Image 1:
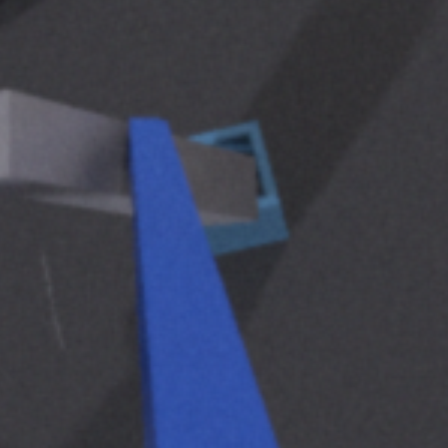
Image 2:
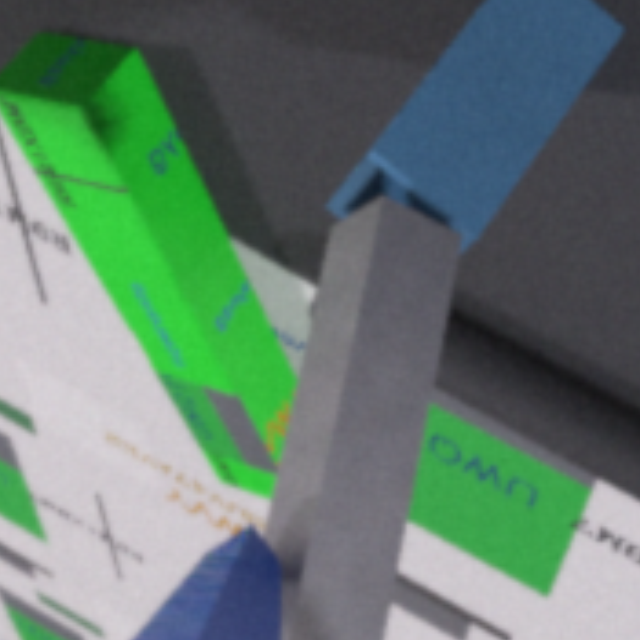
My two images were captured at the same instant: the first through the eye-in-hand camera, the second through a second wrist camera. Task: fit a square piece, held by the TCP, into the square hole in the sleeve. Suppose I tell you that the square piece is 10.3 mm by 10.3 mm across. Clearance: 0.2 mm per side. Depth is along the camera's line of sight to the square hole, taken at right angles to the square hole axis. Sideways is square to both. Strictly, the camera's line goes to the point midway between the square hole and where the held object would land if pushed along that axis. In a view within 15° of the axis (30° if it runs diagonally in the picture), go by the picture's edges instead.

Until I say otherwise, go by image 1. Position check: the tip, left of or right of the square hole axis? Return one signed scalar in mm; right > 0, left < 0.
0.7
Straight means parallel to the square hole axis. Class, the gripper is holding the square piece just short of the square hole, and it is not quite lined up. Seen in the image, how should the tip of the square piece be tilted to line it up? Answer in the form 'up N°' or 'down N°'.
down 4°
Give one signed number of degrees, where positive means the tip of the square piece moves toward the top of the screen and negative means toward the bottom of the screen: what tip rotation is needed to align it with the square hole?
-4
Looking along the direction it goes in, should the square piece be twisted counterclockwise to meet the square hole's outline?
Yes.
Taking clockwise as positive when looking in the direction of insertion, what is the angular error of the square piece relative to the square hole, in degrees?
12°
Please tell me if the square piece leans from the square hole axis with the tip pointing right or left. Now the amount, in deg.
right, 22°
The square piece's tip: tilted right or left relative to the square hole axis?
right
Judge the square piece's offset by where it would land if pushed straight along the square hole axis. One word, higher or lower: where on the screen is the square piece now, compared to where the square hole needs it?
lower
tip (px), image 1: (228, 191)
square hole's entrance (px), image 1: (224, 172)
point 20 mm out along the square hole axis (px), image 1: (212, 144)
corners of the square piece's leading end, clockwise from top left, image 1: (198, 163), (254, 157), (259, 220), (202, 225)
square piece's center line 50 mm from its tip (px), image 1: (55, 154)
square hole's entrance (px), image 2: (399, 221)
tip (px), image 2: (396, 231)
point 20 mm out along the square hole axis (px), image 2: (303, 350)
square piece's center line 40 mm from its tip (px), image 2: (323, 583)
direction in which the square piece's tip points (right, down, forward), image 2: [0.19, -0.94, 0.29]
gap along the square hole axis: 3.9 mm
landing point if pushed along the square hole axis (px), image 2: (414, 206)
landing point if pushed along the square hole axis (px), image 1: (230, 196)
